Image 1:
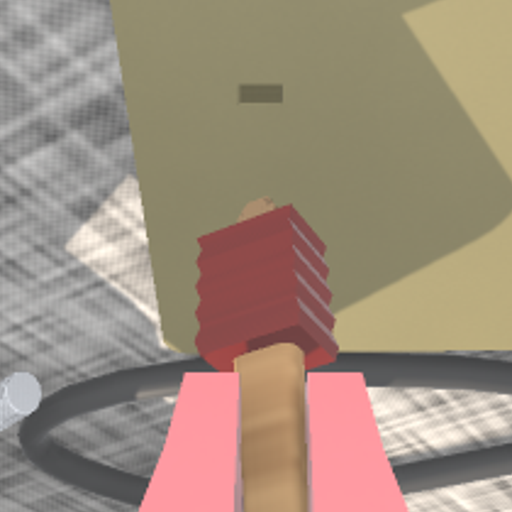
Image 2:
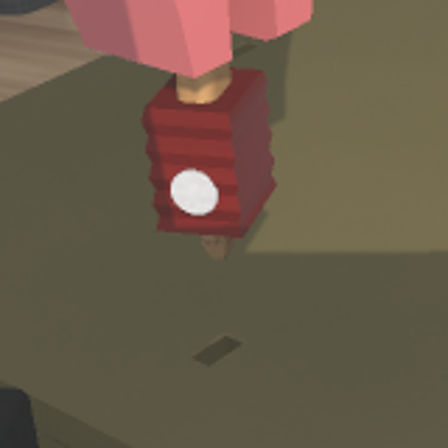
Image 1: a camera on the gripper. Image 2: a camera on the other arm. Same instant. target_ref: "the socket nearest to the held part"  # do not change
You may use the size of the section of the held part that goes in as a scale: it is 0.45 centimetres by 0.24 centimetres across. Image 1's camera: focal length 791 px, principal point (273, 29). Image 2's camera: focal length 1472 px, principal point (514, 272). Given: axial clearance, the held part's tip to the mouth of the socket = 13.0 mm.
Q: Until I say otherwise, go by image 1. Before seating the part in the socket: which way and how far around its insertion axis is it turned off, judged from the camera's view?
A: counterclockwise 27°

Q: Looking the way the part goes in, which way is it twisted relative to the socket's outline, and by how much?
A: Counterclockwise, 27°

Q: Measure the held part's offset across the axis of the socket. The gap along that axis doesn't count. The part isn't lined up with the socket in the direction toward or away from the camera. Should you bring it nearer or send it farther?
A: Nearer

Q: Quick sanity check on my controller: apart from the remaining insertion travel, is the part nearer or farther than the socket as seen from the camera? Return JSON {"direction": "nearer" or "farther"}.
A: {"direction": "farther"}

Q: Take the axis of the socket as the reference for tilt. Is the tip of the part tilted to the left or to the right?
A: The tip is tilted to the left.

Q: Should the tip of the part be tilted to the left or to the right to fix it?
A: The tip should be tilted to the right.

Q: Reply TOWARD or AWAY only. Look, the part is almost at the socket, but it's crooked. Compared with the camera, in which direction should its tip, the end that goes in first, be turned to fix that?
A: AWAY

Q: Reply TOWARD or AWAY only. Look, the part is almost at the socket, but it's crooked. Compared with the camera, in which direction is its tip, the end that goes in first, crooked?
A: TOWARD

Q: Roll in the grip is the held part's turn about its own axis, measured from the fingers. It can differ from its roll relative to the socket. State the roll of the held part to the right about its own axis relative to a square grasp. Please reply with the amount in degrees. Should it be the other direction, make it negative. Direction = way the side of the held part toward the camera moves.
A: -27
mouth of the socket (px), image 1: (260, 95)
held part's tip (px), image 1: (260, 202)
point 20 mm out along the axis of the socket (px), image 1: (260, 233)
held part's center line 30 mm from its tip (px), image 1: (276, 506)
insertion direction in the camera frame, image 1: [-0.01, -0.62, 0.79]
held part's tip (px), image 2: (223, 252)
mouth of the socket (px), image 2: (217, 348)
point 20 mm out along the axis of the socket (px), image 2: (185, 180)
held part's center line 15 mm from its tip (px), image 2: (207, 114)
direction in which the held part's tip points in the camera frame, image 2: [-0.01, 0.86, 0.52]
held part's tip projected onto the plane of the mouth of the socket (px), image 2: (242, 360)
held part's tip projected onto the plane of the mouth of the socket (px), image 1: (260, 118)
